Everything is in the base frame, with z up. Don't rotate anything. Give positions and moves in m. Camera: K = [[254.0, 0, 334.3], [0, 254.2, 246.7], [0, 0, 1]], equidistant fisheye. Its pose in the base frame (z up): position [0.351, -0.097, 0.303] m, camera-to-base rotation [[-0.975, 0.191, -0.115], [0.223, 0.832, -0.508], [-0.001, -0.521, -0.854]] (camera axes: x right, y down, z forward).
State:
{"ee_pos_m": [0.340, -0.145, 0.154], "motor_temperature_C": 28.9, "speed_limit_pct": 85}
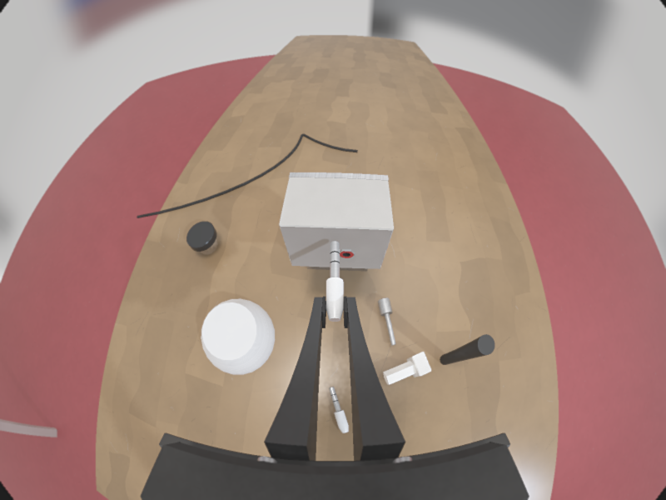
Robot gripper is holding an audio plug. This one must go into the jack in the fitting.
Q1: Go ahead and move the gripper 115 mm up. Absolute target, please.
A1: [0.340, -0.145, 0.269]

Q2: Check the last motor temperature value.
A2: 28.9 C
